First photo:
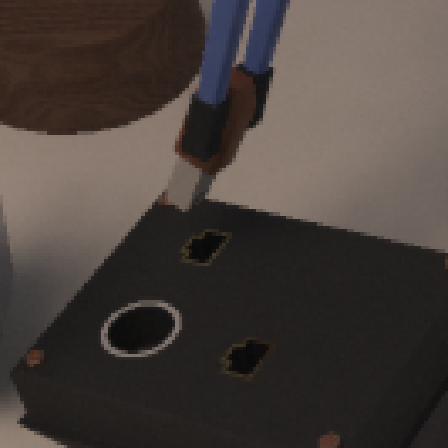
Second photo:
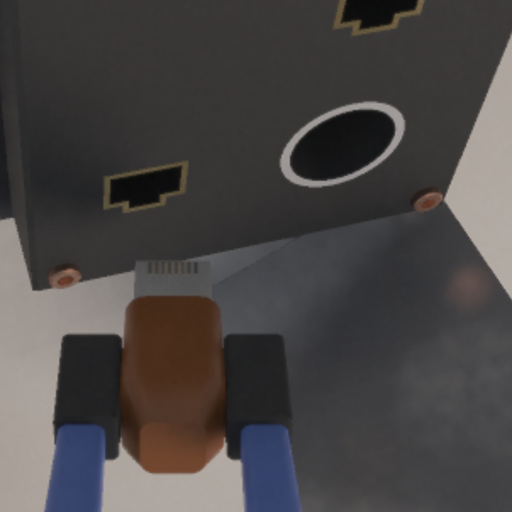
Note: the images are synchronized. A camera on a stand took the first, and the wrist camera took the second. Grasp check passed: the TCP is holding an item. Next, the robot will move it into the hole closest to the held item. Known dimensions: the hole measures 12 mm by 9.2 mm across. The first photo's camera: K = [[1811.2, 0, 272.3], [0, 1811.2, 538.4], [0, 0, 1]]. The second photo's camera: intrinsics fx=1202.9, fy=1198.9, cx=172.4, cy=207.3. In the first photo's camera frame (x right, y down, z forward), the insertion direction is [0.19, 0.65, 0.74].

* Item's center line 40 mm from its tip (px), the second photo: (172, 447)
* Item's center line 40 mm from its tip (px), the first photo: (233, 78)
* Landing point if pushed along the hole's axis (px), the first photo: (200, 245)
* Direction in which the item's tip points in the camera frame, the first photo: [-0.33, 0.63, 0.70]

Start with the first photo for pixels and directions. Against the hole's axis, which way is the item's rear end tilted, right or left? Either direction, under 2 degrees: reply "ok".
Right

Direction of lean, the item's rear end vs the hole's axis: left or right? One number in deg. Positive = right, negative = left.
30
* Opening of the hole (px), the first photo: (206, 247)
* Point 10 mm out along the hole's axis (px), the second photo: (162, 234)
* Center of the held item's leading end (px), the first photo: (186, 198)

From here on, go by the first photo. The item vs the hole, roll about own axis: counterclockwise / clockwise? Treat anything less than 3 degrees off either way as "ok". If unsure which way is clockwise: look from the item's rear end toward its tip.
ok
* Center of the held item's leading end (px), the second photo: (172, 278)
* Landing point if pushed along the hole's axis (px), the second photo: (144, 193)

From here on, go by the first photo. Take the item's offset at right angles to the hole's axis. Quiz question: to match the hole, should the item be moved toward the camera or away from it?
Toward it

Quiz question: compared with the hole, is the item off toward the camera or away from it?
Away from it
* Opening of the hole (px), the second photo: (145, 185)
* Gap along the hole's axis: 16.9 mm

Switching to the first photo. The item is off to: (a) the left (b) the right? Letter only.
a
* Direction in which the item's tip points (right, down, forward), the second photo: [0.00, -0.49, 0.87]
